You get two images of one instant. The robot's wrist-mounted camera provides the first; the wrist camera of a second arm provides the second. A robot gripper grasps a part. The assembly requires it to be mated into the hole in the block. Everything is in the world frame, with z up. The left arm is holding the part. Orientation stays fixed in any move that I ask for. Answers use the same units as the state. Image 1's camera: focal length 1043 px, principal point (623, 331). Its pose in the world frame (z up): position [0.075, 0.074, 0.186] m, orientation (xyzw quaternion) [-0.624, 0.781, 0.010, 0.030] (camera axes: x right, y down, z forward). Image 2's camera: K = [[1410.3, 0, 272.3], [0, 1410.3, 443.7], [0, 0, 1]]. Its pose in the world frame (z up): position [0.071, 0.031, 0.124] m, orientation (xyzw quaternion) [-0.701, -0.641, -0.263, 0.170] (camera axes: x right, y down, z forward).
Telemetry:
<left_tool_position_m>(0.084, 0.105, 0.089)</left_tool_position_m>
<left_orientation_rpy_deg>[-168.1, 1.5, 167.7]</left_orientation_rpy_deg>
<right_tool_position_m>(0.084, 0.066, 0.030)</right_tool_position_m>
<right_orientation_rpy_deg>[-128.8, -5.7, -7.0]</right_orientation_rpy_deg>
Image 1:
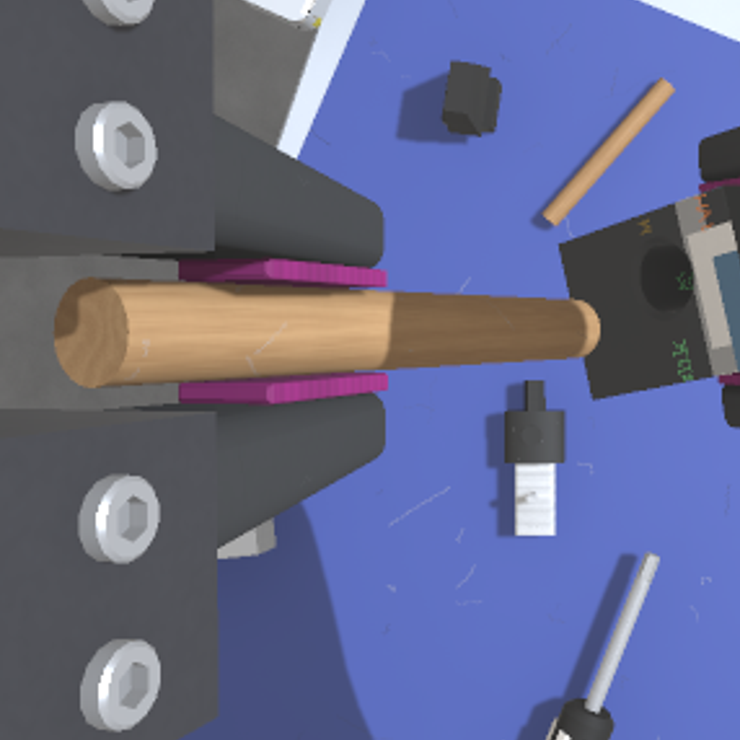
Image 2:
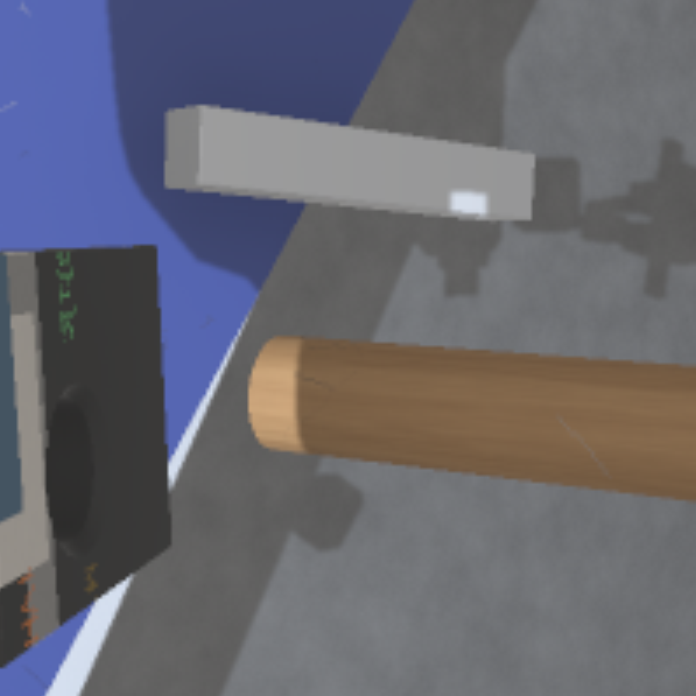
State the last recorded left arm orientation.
[-168.1, 1.5, 167.7]
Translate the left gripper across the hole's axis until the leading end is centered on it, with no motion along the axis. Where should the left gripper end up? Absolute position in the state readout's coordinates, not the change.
(0.088, 0.100, 0.093)
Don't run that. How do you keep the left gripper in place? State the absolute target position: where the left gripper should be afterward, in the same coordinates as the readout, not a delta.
(0.084, 0.105, 0.089)
